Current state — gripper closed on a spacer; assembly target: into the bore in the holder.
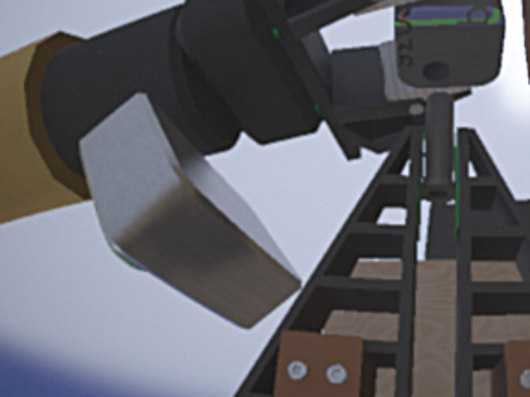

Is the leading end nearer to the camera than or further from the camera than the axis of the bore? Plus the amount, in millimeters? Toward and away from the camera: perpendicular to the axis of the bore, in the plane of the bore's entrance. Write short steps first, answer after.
Leading end at (440,99), bore at (436,71)
Gap along the axis ≈ 5.7 mm
Pushed straight in, it lands at (439,85)
Its miss has a component of 14.4 px further from the camera
Scale that way ≈ 2.32 px/mm
Offset = 14.4 / 2.32 = 6.2 mm
Answer: 6.2 mm further

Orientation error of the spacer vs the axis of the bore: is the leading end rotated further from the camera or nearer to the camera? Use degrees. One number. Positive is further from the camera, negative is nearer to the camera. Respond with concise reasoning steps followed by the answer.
If it were straight, the spacer would be seen about 49° from end-on
It's seen about 53° from end-on
Its tail end leans 53 - 49 = 4° further from the camera, so its leading end points nearer to the camera
Answer: -4

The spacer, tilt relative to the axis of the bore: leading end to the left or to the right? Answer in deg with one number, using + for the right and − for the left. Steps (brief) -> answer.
Leading end at (440,99)
30 mm back along its center line: (438,190)
If it were straight, that would be at (445,186)
The difference has a component of 7.1 px to the left
At about 3.84 px/mm, that's 7.1 / 3.84 = 1.8 mm
Its tail end leans asin(1.8 / 30) = 3° that way, so its leading end points to the right
Answer: 3

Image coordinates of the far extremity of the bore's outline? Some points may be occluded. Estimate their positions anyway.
(437,81)

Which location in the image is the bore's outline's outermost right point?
(450,70)

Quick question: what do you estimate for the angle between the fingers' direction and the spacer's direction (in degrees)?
0

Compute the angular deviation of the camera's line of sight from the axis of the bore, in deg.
45
